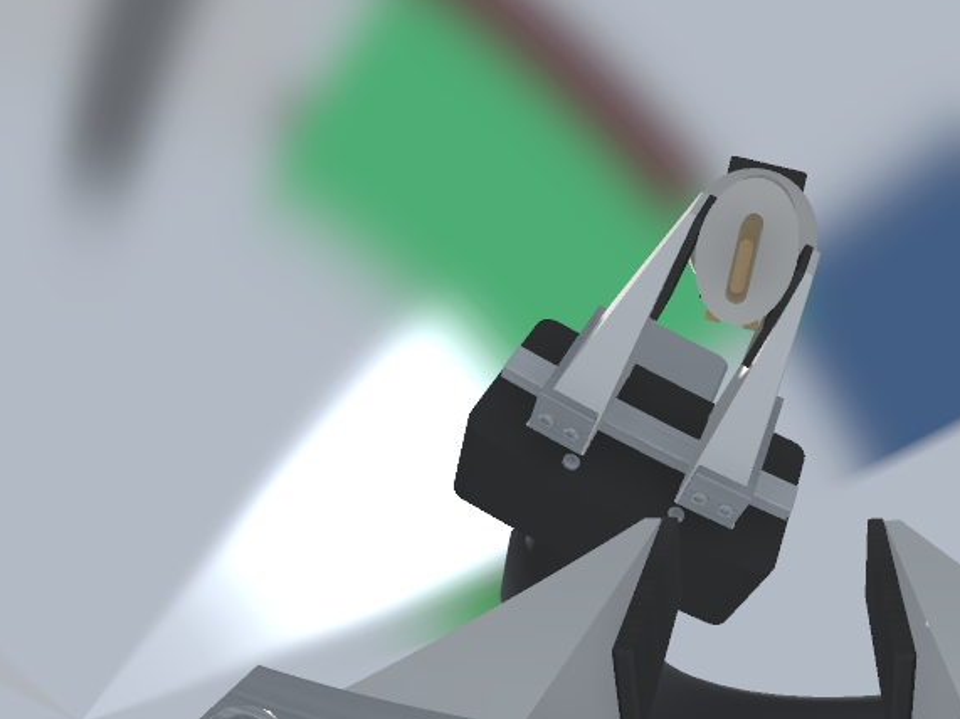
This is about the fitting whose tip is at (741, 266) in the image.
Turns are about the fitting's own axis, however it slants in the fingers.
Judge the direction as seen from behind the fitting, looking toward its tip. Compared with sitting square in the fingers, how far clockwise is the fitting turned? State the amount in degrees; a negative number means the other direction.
+14

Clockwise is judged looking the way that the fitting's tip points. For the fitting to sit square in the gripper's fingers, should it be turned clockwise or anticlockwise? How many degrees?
anticlockwise, 14°

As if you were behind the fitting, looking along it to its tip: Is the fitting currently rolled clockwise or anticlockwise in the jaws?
clockwise
